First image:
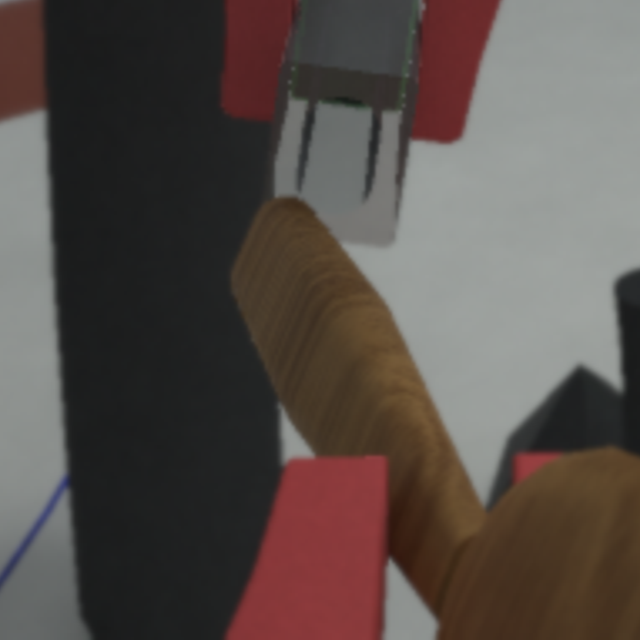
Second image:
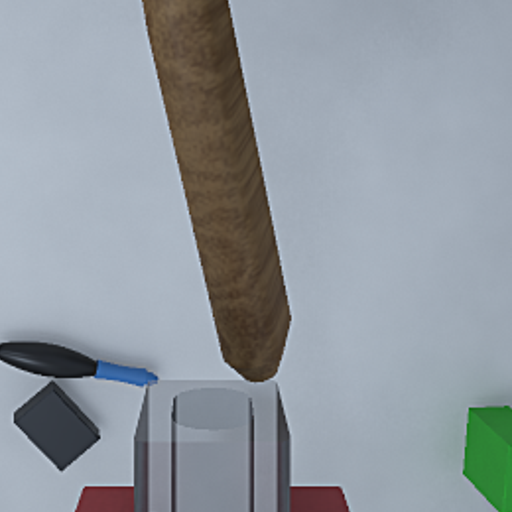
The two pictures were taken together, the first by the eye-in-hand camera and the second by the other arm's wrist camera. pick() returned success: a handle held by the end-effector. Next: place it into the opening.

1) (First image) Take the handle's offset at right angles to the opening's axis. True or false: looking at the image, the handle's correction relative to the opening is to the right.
True
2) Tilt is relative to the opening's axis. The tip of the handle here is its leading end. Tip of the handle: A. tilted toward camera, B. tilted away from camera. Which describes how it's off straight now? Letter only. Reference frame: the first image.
B
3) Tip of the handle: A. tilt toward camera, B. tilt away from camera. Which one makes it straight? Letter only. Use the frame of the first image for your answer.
A
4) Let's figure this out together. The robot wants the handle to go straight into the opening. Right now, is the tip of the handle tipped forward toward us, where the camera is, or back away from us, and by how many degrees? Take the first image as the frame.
Back away from us, 19 degrees.
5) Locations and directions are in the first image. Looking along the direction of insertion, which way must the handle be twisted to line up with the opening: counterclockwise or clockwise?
counterclockwise
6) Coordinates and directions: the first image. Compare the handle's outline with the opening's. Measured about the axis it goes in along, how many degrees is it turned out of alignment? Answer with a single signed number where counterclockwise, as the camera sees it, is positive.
-18 degrees
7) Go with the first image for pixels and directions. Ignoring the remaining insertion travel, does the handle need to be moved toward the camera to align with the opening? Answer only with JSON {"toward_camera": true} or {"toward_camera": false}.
{"toward_camera": true}
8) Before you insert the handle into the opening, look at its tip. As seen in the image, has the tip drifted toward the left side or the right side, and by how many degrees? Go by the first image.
The left side, 11 degrees
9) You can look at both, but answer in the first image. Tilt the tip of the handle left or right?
Right
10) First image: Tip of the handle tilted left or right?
Left
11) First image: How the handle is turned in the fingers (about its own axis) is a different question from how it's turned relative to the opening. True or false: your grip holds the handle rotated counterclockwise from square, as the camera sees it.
False
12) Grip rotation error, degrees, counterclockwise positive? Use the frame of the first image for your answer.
-24°
